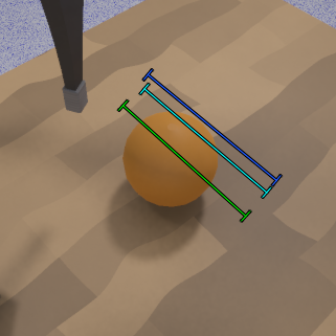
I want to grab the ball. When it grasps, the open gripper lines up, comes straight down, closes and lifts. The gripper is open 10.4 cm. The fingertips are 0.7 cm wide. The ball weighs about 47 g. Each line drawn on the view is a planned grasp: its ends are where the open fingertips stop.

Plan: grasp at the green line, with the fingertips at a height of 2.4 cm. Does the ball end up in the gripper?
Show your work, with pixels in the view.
Open fingertips: (123, 105) and (245, 216)
Way in: clear.
The fingers overlap it by 2.9 cm from their tips.
Width at the pads: 5.2 cm
Once gripped, the pads press on it about 10° from head-on.
Weight: about 47 g
Center of mass: (170, 158), 0.7 cm horizontally from the middle of where it's gripped
The pads can hold that.
Answer: Yes
